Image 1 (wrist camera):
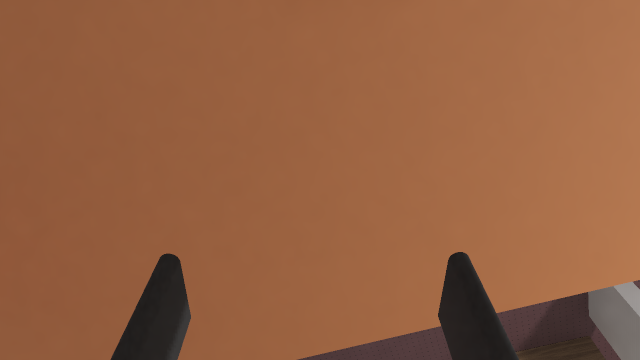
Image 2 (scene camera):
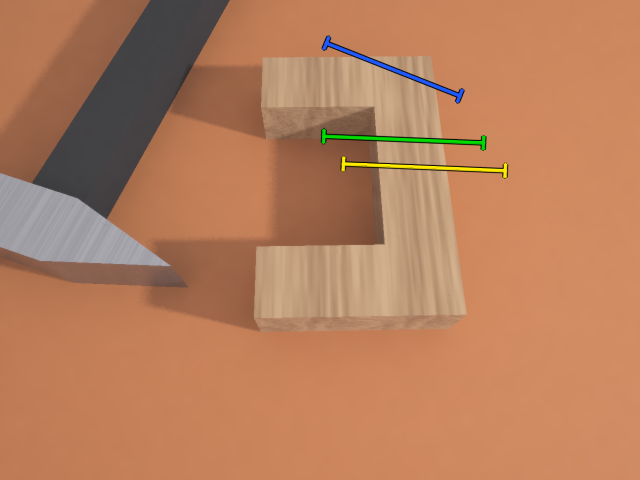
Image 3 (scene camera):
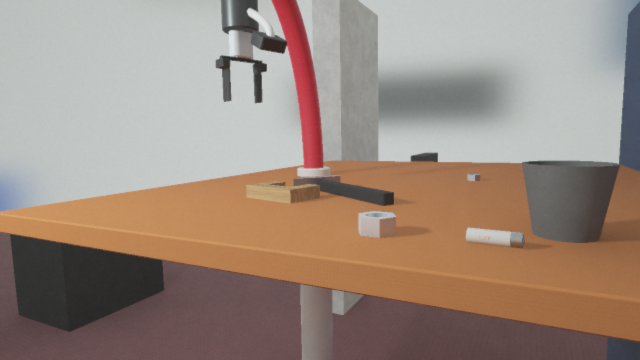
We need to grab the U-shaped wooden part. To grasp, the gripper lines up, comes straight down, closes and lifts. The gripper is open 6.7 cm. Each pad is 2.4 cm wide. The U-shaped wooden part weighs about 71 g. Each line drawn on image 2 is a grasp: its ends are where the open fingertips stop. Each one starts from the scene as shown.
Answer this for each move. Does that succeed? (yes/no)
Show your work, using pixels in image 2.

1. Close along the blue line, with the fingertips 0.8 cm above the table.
Open fingertips: (326, 43) and (459, 95)
Way in: clear.
The fingers overlap it by 1.5 cm from their tips.
They meet a corner or a slope.
That's too steep for friction to hold.
Answer: no

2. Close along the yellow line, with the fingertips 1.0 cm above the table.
Open fingertips: (343, 163) and (505, 170)
Way in: clear.
The fingers overlap it by 1.3 cm from their tips.
Width at the pads: 2.5 cm
Once gripped, the pads press on it head-on.
Weight: about 71 g
Center of mass: (367, 185), 1.9 cm horizontally from the middle of where it's gripped
The pads can hold that.
Answer: yes
